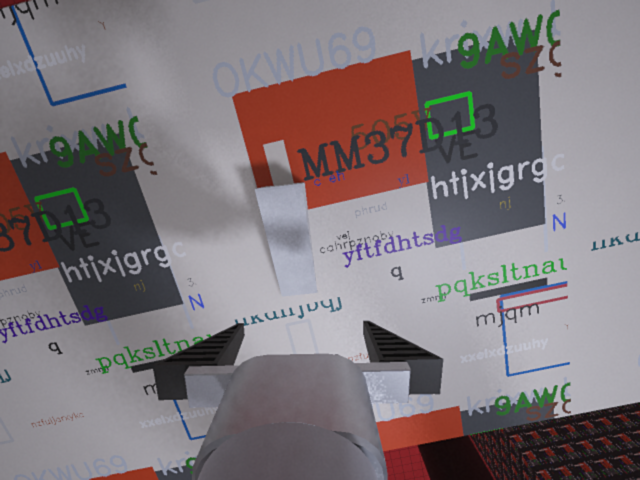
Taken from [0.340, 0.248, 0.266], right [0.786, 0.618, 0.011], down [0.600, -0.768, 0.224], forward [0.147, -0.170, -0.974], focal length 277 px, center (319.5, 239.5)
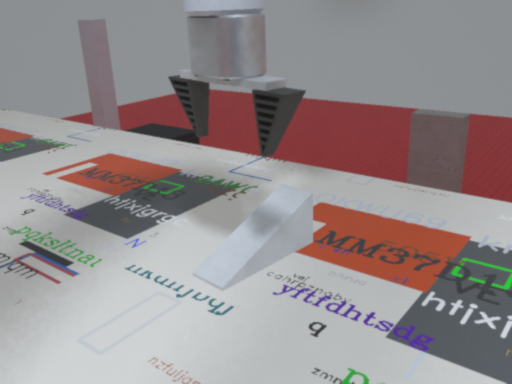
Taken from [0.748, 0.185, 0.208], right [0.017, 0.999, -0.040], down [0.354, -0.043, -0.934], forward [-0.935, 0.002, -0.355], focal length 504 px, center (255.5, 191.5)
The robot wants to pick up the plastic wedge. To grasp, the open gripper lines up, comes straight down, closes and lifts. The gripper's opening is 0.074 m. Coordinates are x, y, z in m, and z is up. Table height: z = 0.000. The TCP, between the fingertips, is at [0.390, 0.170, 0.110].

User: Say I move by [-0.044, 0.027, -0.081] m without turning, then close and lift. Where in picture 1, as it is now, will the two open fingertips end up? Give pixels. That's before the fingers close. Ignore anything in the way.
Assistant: [243, 228] and [328, 226]

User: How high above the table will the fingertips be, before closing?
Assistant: 0.029 m

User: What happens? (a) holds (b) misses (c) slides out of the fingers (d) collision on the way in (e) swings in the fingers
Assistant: a
